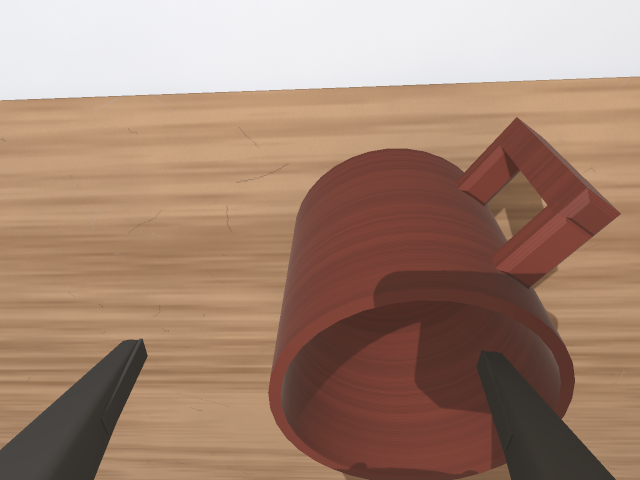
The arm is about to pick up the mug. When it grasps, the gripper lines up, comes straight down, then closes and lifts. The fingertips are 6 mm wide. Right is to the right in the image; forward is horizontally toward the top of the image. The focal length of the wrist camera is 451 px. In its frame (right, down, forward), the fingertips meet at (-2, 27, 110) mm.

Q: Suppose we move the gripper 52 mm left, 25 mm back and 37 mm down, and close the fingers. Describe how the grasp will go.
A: A finger hits the mug on the way in.

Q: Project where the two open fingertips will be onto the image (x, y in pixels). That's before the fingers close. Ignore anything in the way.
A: (51, 313) and (283, 320)

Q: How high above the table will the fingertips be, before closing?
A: 51 mm
